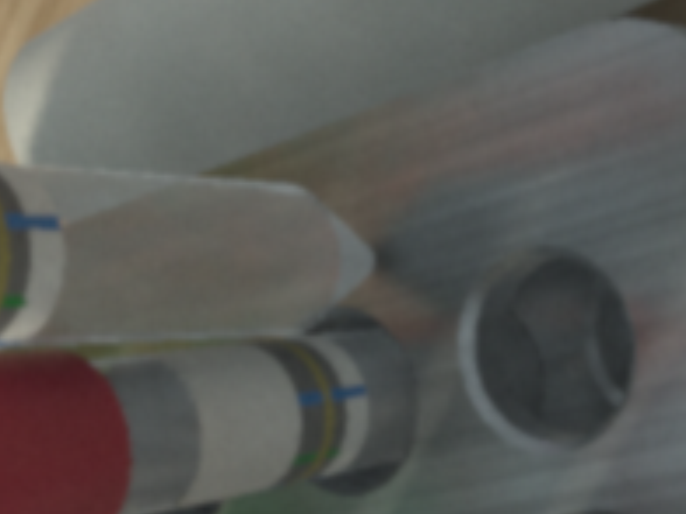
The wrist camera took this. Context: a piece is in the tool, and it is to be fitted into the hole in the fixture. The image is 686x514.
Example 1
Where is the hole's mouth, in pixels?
(544, 350)
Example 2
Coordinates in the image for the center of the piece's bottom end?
(359, 261)
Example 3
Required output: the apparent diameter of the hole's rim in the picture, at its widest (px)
187
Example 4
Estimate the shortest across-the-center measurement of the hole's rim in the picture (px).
158
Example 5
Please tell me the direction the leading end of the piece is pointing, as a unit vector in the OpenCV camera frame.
[0.56, -0.06, 0.83]
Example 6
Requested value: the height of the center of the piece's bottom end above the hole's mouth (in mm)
1.4
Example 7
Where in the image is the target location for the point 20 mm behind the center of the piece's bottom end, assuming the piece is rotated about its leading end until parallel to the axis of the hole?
(182, 271)
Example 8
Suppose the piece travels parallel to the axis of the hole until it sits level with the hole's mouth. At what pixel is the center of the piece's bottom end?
(370, 260)
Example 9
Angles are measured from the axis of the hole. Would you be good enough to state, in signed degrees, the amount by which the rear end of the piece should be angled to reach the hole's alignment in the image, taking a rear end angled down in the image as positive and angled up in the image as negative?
+2.5°
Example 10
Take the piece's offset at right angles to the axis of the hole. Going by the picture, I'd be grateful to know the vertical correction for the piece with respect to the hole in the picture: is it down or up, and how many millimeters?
Down, 8.2 mm
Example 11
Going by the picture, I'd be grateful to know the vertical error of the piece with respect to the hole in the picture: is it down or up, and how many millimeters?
Up, 8.2 mm
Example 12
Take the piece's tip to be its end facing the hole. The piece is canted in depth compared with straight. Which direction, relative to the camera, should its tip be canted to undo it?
Toward the camera
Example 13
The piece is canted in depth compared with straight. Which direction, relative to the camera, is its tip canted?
Away from the camera
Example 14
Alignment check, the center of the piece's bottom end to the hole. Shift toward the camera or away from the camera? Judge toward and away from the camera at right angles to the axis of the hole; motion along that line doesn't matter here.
toward
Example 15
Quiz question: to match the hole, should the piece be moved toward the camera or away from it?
Toward it
